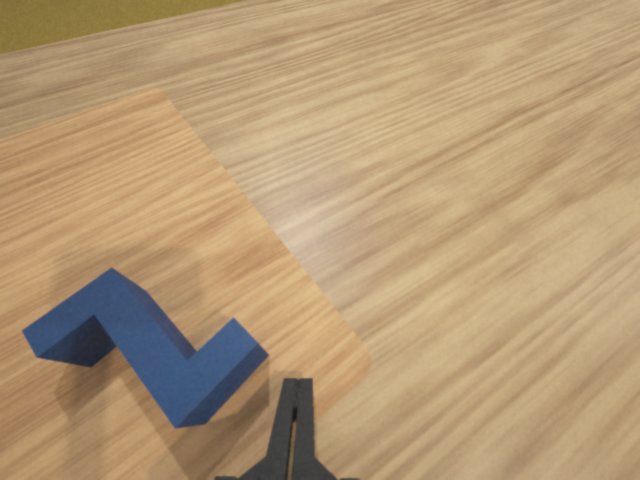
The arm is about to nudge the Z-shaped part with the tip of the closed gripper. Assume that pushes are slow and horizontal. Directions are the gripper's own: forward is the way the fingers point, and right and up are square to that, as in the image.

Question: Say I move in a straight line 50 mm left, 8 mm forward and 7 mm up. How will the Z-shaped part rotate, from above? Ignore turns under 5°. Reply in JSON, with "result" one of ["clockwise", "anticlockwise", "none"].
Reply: {"result": "none"}

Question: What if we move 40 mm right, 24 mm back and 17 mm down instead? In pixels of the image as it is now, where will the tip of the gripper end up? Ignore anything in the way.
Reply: [387, 463]

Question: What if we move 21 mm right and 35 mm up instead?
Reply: [343, 327]
